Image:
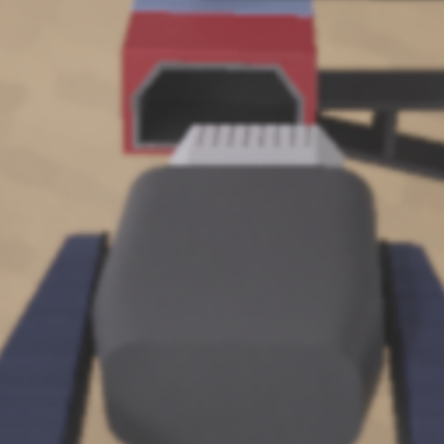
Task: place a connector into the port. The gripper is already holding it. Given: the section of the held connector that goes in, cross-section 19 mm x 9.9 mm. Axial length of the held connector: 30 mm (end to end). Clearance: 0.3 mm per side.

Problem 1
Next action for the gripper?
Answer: Swing the connector's tail end 4° right, pivoting on its tip. Roll it 4° clockwise, as seen from its tail end. Shift the connector 5 mm left and 1 mm to the far side. Then slide it straight in.
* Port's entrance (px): (218, 106)
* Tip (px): (258, 163)
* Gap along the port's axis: 12 mm
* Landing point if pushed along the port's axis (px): (258, 100)
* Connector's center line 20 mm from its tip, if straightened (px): (256, 305)
